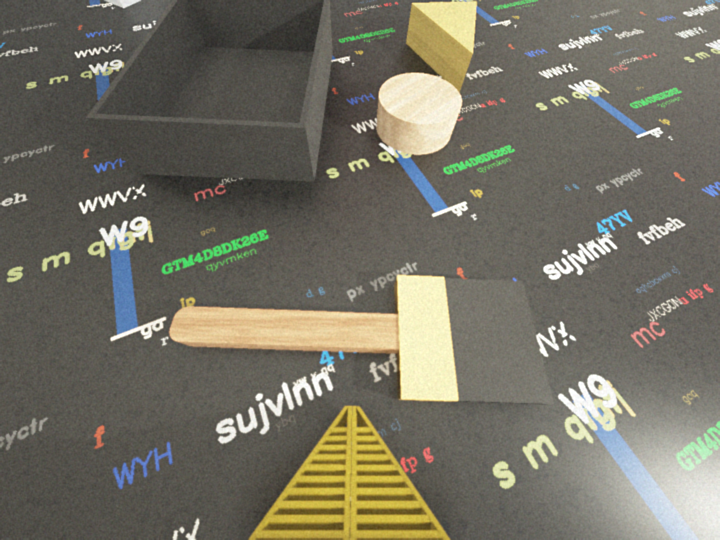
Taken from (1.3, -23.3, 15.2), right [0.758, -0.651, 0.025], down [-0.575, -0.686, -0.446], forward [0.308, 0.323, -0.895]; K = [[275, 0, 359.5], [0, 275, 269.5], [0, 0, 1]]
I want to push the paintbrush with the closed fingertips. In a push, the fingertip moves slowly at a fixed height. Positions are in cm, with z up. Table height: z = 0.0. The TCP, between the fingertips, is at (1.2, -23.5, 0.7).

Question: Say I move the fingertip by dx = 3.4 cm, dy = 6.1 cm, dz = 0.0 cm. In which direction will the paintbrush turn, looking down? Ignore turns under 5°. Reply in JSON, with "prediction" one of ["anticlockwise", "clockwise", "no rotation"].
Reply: {"prediction": "clockwise"}
